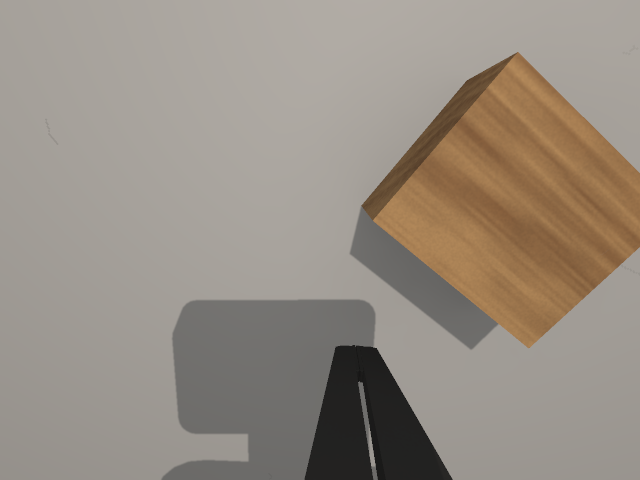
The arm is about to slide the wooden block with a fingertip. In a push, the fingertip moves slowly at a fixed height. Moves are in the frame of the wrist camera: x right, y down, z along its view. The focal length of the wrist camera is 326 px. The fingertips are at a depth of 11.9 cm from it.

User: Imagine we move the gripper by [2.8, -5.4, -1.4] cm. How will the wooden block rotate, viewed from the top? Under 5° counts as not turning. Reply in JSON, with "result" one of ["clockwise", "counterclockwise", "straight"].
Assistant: {"result": "clockwise"}

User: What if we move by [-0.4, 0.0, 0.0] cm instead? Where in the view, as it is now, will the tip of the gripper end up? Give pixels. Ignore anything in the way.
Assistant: [345, 350]

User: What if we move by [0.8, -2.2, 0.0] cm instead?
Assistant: [377, 291]

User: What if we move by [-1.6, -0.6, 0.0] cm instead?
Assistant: [311, 332]

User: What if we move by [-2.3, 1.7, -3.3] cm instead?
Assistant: [282, 457]

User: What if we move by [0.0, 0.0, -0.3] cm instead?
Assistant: [354, 353]
